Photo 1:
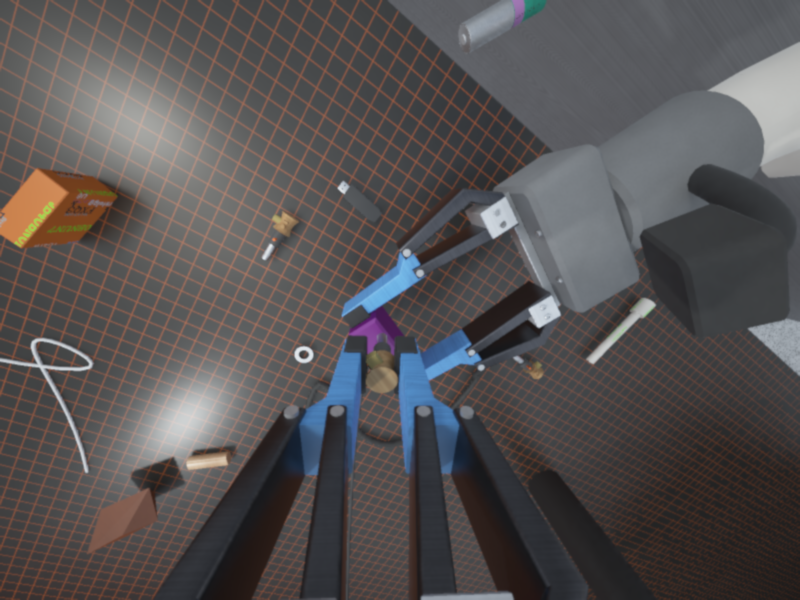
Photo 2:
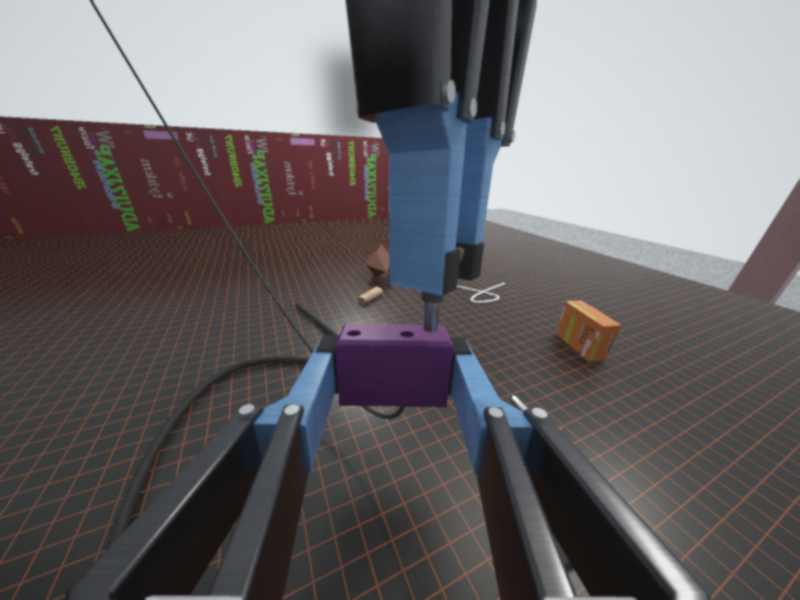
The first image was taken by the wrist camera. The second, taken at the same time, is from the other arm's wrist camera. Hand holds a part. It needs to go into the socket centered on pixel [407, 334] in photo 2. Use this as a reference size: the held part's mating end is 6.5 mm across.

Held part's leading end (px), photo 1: (382, 337)
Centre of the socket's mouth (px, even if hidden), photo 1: (383, 349)
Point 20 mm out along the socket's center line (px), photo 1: (383, 367)
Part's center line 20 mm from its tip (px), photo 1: (382, 354)
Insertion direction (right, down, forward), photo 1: [-0.05, -0.38, 0.92]
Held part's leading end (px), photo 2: (430, 329)
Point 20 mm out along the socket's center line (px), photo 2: (408, 294)
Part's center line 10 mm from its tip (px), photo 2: (431, 309)
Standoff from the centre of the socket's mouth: 5.3 mm
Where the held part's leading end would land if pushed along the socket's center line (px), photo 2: (429, 340)
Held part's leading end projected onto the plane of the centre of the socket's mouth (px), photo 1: (382, 333)
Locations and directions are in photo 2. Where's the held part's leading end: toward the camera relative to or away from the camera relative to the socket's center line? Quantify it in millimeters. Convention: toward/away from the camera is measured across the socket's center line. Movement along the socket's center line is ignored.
Toward, 5.0 mm
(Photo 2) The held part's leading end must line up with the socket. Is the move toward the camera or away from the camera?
Away
